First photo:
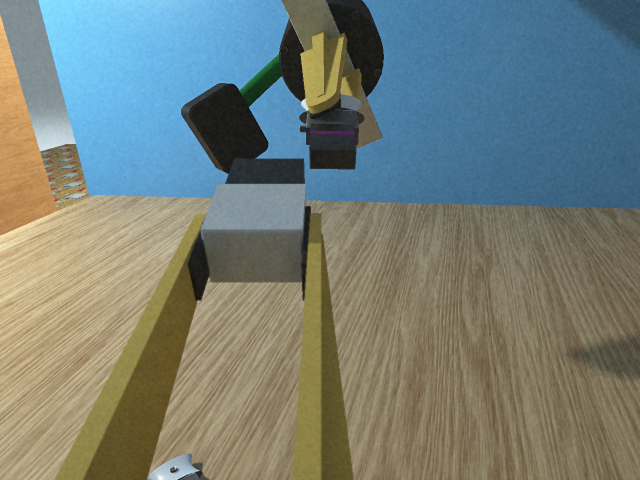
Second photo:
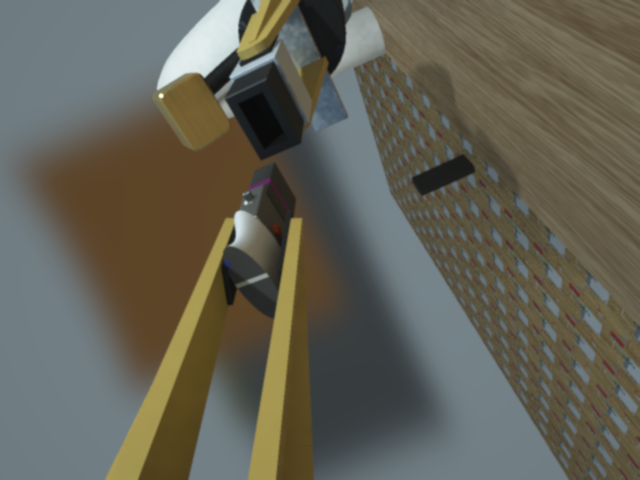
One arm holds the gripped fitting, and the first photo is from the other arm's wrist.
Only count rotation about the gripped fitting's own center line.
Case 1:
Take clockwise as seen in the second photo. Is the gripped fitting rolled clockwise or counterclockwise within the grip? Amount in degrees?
Counterclockwise, 25 degrees

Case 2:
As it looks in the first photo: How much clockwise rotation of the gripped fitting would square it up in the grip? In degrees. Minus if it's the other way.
-25

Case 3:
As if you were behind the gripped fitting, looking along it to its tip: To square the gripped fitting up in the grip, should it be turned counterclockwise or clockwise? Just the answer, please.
Clockwise

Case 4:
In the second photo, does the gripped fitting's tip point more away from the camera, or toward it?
Away

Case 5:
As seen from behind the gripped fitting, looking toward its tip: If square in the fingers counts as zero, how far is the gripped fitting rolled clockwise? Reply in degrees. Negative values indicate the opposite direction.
-25
